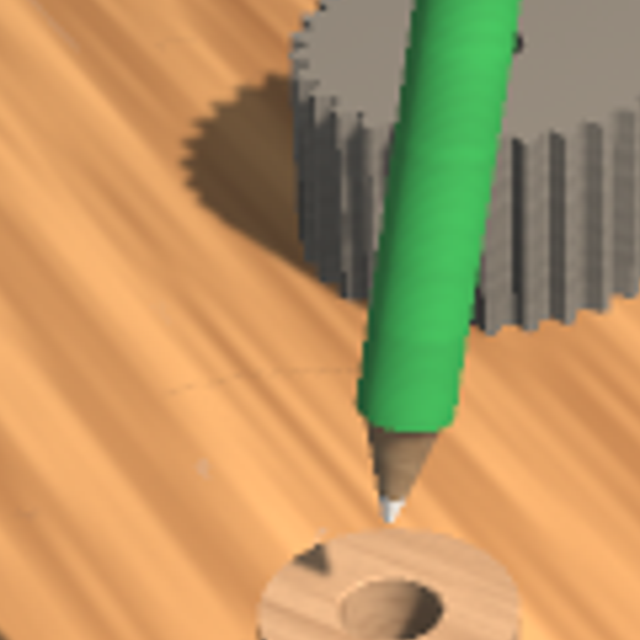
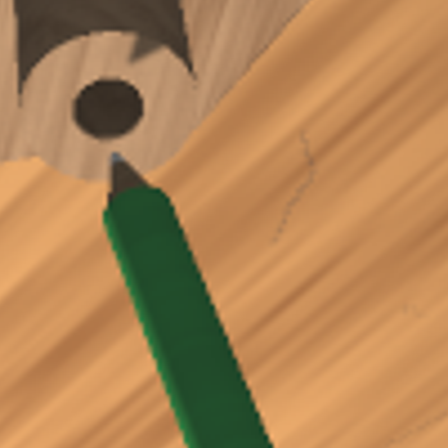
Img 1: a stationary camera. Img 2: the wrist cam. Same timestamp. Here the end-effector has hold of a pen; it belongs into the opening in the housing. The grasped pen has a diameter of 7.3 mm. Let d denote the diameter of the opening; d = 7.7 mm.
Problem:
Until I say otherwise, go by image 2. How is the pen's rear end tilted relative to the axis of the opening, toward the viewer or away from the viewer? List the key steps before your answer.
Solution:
Leading end at [114, 154]
30 mm back along its center line: [194, 358]
If it were straight, that would be at [134, 342]
The difference has a component of 27.4 px away from the viewer
At about 7.93 px/mm, that's 27.4 / 7.93 = 3.5 mm
Its rear end leans asin(3.5 / 30) = 7° that way, so its leading end points toward the viewer
So: Away
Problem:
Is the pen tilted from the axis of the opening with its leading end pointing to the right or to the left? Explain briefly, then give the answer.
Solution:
Leading end at [114, 154]
30 mm back along its center line: [194, 358]
If it were straight, that would be at [134, 342]
The difference has a component of 58.2 px to the right
At about 10.69 px/mm, that's 58.2 / 10.69 = 5.4 mm
Its rear end leans asin(5.4 / 30) = 10° that way, so its leading end points to the left
So: Left
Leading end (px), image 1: [388, 521]
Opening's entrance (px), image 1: [389, 608]
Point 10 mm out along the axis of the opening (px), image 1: [385, 501]
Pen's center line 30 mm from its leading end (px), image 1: [445, 147]
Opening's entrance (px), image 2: [108, 109]
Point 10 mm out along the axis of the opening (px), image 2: [114, 163]
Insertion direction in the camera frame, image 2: [-0.04, -0.67, 0.74]
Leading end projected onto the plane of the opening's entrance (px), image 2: [109, 110]
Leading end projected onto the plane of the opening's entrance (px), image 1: [391, 608]
